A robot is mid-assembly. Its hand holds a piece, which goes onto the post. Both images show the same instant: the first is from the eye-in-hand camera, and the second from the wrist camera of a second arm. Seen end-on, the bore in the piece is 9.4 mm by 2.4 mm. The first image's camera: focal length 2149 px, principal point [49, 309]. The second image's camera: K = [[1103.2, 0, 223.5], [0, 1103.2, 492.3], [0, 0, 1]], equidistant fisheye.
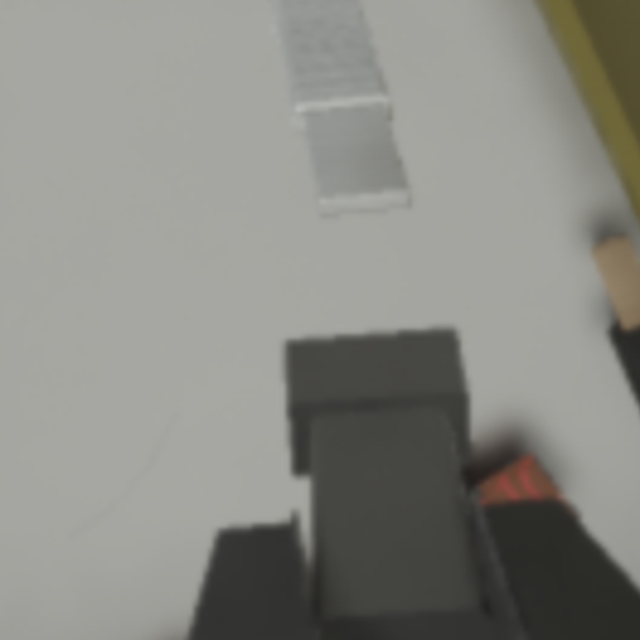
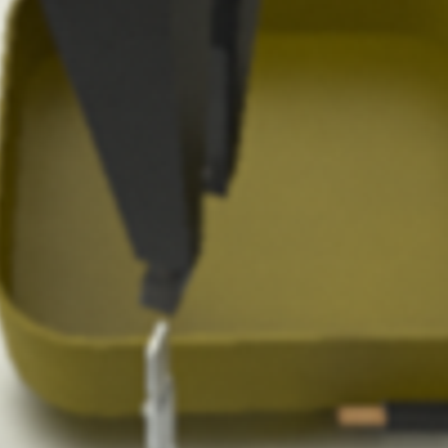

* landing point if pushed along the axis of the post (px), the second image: [170, 351]
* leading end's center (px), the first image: [371, 368]
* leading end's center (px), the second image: [169, 281]

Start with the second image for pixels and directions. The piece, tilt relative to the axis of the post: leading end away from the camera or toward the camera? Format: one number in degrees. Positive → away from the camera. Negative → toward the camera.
5
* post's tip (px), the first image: [365, 204]

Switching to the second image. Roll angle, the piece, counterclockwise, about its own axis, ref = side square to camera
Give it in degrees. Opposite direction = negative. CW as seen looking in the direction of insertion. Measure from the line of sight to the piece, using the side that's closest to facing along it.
-12
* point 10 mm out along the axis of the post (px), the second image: [155, 313]
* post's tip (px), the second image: [156, 338]
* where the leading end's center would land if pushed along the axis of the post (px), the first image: [344, 245]

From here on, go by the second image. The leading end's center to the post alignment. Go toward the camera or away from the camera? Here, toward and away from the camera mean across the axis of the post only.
away

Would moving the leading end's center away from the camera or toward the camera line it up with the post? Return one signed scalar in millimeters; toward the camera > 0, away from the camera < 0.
-3.5
